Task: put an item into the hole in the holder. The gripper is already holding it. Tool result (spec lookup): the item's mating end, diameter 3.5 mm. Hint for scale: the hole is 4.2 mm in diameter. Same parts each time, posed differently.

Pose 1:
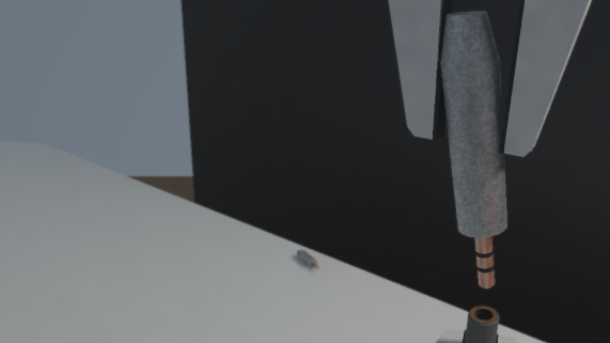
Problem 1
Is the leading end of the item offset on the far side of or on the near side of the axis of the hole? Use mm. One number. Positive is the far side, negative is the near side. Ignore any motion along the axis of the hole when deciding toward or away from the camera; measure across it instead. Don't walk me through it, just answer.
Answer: -1
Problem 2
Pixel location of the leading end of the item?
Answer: [487, 285]
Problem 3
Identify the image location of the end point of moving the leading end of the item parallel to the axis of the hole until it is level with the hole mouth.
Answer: [482, 317]

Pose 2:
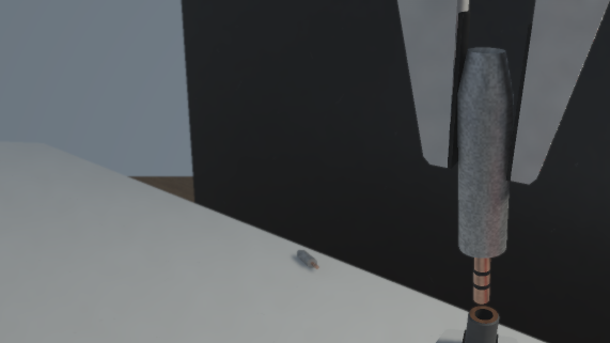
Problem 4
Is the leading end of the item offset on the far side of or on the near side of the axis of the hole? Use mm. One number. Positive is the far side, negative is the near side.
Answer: 1
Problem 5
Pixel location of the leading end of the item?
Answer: [481, 301]
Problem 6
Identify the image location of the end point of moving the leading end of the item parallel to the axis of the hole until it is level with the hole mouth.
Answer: [480, 311]

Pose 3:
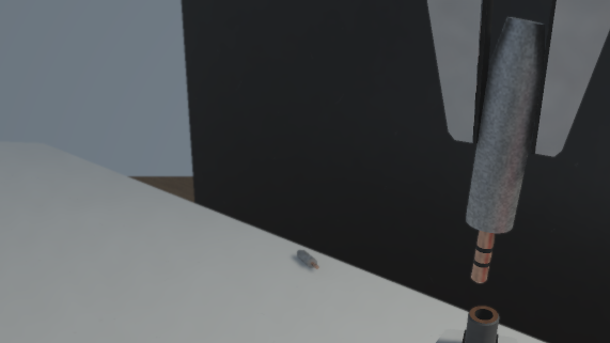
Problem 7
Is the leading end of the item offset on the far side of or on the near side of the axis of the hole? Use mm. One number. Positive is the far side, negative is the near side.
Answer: 2
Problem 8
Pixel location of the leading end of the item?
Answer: [478, 280]
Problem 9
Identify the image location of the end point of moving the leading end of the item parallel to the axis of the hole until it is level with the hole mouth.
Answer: [475, 308]

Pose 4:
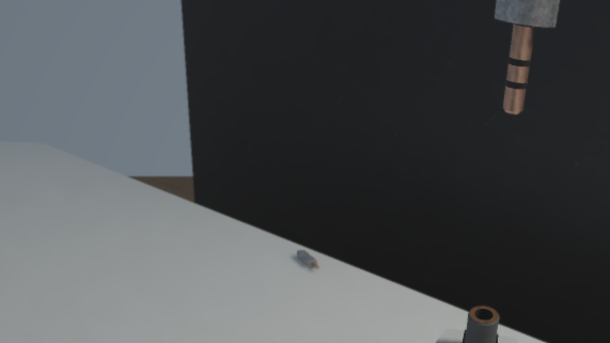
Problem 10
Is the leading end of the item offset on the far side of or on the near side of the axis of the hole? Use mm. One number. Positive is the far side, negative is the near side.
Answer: 0
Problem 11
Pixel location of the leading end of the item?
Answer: [512, 112]
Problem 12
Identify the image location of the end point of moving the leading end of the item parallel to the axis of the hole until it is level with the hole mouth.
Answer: [483, 314]

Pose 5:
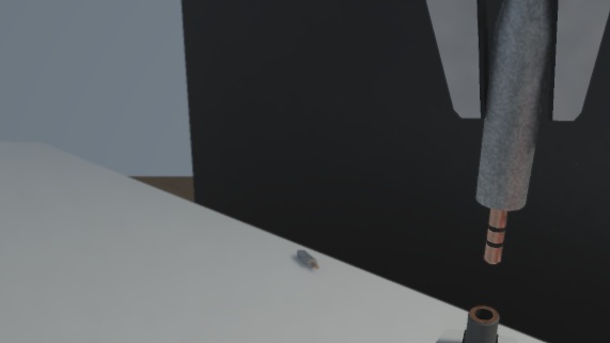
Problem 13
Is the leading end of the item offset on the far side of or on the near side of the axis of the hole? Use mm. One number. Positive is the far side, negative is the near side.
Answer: 1
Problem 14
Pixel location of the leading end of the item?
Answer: [492, 260]
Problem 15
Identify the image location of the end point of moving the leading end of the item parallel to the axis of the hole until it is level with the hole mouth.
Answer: [485, 311]

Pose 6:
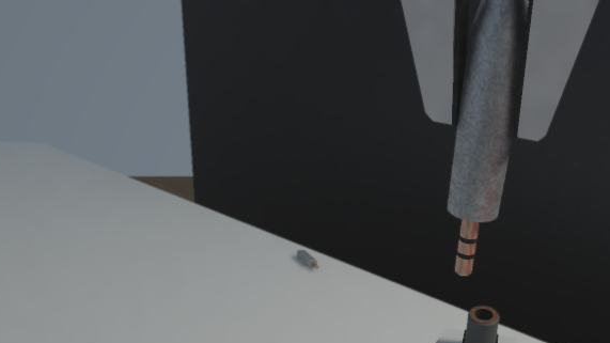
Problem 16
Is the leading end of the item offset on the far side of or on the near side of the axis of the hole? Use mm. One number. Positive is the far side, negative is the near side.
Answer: -3
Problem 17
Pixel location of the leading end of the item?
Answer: [462, 272]
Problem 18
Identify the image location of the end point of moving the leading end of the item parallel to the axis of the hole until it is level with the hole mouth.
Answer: [458, 318]

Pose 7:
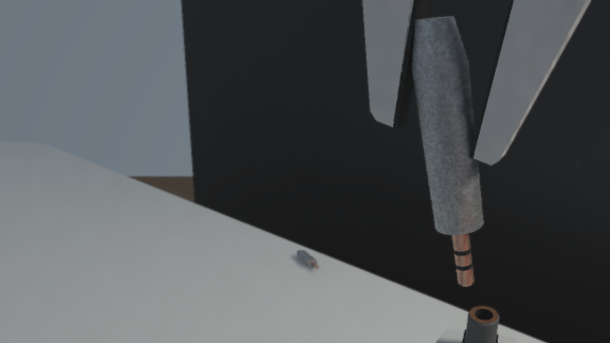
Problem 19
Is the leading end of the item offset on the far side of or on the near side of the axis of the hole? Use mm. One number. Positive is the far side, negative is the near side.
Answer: 1
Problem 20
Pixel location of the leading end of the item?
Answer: [466, 283]
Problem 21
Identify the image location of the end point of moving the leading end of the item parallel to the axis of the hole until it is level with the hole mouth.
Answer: [463, 309]

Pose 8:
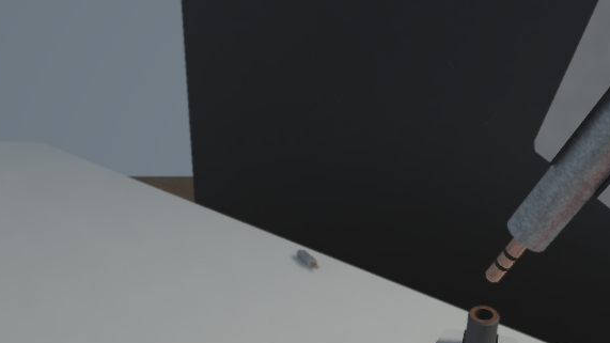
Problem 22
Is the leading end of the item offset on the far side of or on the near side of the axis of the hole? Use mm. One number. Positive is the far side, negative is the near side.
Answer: 6
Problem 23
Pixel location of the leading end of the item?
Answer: [490, 277]
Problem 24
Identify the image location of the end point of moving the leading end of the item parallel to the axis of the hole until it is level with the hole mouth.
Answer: [487, 300]
